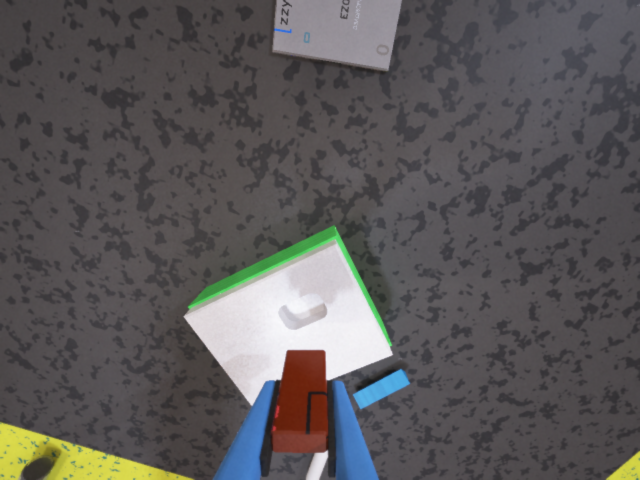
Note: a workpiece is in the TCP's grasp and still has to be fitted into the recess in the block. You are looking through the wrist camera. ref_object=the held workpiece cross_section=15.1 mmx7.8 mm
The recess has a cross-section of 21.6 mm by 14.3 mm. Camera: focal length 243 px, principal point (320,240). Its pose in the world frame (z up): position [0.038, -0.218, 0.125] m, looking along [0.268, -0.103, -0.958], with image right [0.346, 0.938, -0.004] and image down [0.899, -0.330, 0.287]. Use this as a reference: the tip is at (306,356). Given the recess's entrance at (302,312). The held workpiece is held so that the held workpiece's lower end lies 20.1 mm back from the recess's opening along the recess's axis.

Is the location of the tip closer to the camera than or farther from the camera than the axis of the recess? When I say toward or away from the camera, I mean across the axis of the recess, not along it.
farther

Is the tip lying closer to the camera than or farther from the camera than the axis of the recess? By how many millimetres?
6.1 mm farther

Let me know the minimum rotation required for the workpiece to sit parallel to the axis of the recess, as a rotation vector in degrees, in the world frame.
[0, 0, 0]

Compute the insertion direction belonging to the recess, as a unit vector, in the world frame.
[0.00, 0.00, -1.00]

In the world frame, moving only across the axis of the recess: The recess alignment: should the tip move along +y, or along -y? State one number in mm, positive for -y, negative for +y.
0.2

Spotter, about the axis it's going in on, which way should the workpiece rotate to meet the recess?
Counterclockwise

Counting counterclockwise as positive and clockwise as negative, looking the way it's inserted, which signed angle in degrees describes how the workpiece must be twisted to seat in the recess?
27°

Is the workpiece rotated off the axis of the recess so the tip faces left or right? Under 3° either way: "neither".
neither

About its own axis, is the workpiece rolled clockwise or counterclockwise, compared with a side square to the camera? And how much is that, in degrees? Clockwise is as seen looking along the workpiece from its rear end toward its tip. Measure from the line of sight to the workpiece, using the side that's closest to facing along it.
4° counterclockwise

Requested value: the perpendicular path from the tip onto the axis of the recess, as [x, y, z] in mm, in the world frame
[-6.9, -0.2, 0.0]
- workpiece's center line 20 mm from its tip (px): (302,405)
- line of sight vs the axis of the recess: 33°
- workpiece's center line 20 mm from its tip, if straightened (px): (302,405)
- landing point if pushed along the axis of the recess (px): (308,324)
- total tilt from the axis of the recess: 0°
